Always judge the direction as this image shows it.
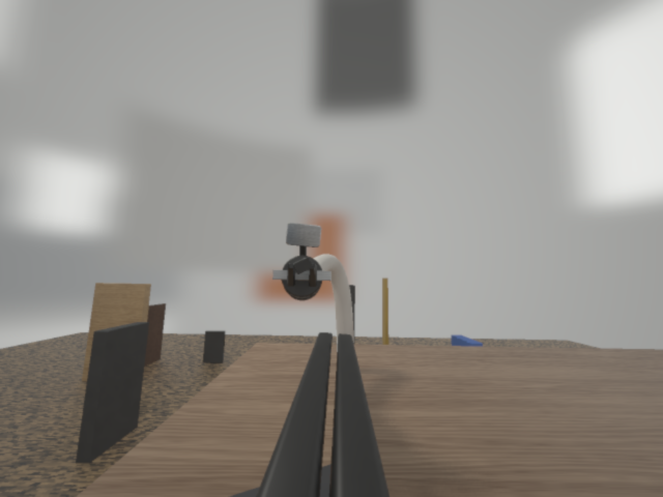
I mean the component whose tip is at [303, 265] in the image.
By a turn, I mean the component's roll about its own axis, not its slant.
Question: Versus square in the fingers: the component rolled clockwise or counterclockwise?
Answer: Counterclockwise

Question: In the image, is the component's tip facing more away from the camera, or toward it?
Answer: Toward

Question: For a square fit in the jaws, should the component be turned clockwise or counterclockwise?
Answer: Clockwise
